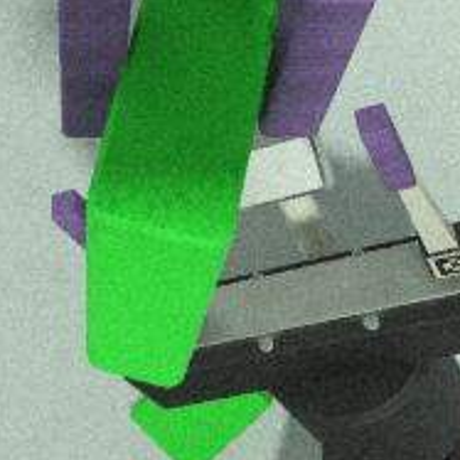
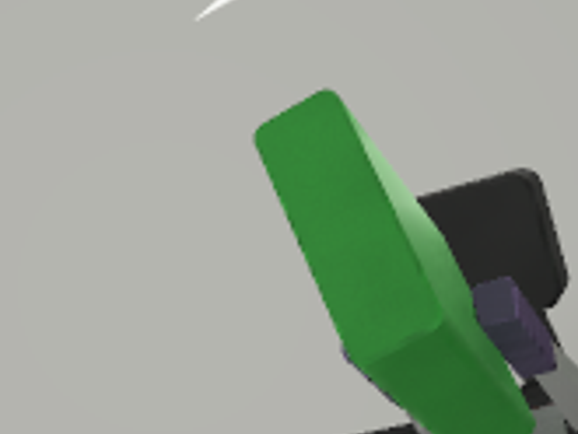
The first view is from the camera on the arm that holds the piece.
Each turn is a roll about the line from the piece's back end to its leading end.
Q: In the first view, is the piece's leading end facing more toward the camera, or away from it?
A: Away

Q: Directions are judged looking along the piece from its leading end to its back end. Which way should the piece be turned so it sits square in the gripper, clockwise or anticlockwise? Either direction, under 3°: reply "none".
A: Clockwise

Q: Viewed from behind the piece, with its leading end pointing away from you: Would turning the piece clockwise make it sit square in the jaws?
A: No
